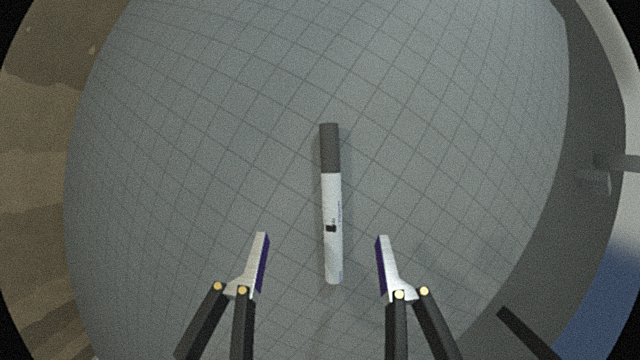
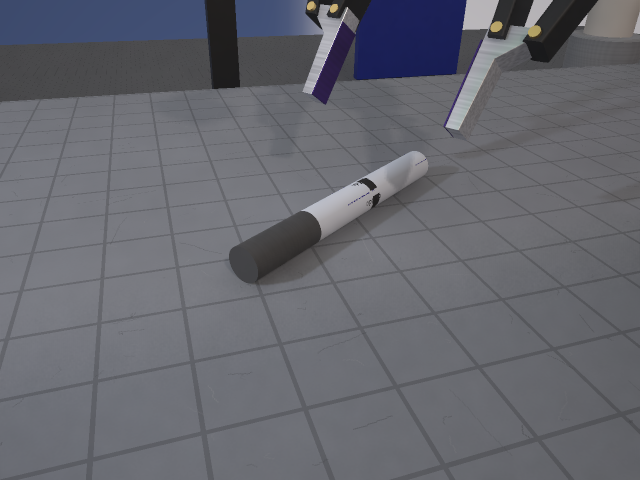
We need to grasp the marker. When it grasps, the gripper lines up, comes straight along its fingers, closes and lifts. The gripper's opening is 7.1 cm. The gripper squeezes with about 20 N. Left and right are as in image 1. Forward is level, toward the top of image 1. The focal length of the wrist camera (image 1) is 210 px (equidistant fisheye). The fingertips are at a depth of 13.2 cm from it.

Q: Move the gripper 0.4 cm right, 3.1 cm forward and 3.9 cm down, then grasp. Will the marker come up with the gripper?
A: Yes.

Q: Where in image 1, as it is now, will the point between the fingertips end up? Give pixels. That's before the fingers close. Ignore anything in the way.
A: (327, 185)

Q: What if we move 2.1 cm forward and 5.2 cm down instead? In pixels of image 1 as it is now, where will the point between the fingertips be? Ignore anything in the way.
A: (322, 194)

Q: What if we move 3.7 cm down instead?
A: (322, 222)

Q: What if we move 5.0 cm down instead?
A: (322, 218)
